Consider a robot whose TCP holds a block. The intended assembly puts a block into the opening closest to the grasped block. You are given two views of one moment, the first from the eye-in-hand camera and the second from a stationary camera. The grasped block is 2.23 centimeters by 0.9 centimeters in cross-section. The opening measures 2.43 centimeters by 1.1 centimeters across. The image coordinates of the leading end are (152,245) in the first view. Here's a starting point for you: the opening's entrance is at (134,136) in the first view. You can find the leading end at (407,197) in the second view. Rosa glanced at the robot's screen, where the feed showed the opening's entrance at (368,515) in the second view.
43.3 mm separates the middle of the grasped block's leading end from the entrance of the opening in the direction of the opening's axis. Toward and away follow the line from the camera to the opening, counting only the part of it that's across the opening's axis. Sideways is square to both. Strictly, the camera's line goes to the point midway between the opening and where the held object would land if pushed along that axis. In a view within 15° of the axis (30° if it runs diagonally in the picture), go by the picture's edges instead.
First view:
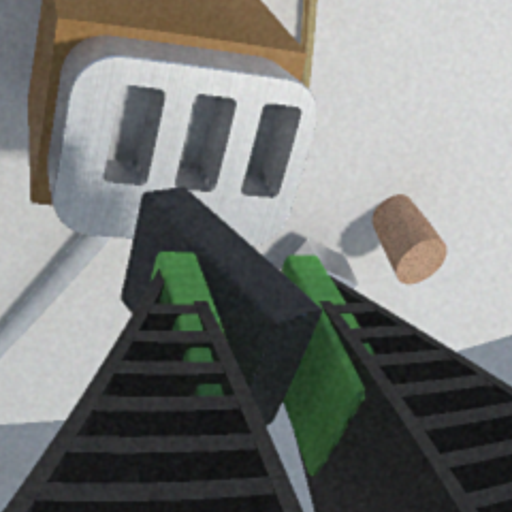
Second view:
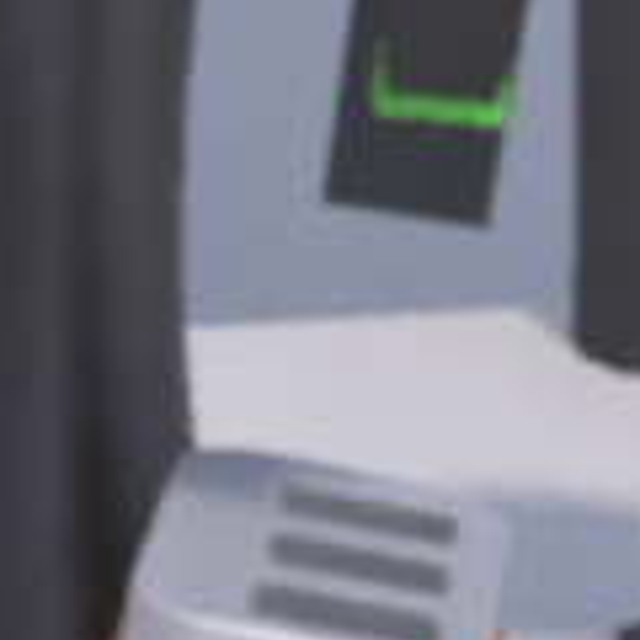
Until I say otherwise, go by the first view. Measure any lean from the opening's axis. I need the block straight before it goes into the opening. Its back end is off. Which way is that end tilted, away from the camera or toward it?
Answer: Away from the camera.
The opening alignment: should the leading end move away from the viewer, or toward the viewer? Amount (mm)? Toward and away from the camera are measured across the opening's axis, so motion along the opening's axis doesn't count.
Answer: toward, 0.3 mm
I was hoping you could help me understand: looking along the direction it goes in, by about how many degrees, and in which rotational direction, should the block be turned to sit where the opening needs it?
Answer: 3° clockwise
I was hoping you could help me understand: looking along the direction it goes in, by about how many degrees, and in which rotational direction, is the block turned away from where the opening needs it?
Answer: 3° counterclockwise
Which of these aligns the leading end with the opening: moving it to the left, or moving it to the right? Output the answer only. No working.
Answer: right
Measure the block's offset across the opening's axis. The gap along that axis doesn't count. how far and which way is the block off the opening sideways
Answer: 5.1 mm left
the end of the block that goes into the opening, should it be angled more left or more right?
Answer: right
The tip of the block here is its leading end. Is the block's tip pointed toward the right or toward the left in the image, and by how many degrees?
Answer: Toward the left, 16°
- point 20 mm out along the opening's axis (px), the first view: (152,174)
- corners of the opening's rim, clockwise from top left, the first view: (120,83), (167,89), (146,186), (102,181)
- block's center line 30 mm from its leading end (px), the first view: (254,355)
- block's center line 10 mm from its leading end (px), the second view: (417,135)
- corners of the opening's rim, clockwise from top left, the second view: (284,483), (460,519), (455,548), (275,511)
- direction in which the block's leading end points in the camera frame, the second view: [-0.12, 0.84, 0.53]
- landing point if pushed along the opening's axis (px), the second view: (349,500)
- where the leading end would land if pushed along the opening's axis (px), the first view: (114,146)
